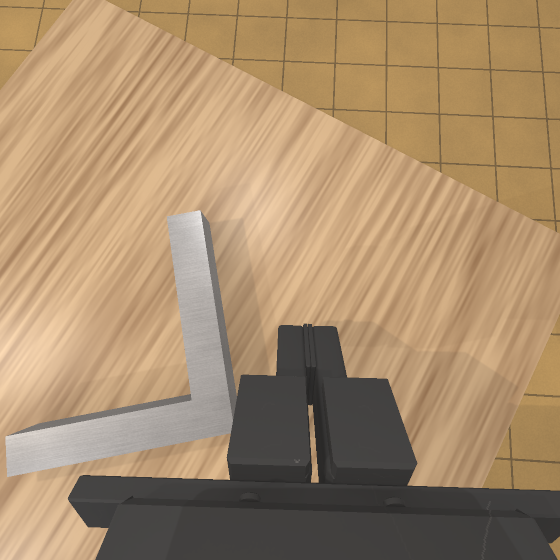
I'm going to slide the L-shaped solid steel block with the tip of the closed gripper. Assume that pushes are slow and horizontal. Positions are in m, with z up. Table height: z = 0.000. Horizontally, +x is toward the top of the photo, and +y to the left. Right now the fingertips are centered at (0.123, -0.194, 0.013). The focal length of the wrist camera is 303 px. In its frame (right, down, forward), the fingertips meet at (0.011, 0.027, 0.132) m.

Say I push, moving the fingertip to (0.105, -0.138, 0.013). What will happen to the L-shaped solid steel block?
It slides, and turns clockwise by about 20° (seen from above).

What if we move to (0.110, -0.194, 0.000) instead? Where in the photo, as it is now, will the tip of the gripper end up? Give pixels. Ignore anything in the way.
(304, 369)
